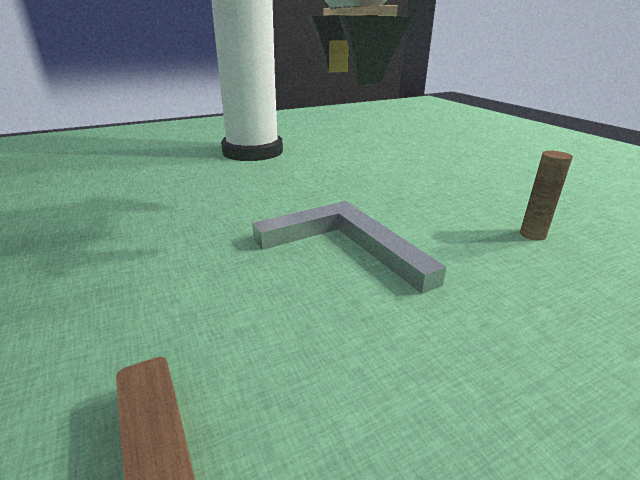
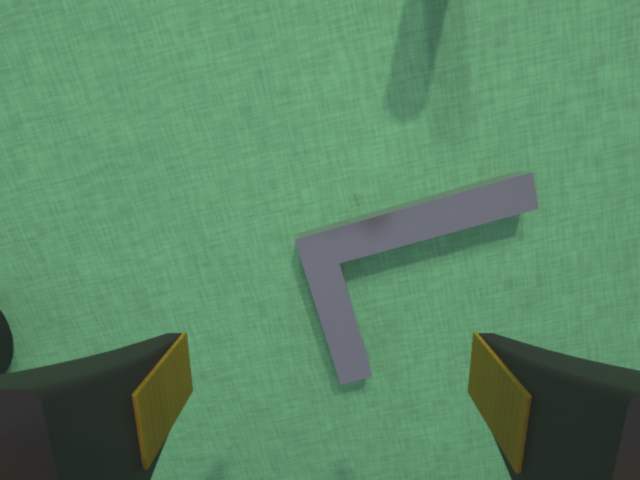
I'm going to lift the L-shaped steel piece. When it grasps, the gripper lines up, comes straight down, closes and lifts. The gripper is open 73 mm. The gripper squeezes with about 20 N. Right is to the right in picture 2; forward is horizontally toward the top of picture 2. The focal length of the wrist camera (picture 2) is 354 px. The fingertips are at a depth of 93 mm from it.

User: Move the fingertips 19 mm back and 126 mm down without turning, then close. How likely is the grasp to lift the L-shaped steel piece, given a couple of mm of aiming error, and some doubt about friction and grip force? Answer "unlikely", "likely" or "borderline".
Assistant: borderline

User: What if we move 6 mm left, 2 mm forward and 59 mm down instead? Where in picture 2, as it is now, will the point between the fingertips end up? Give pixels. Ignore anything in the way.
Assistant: (313, 278)

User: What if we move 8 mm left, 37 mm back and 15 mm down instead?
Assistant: (302, 437)
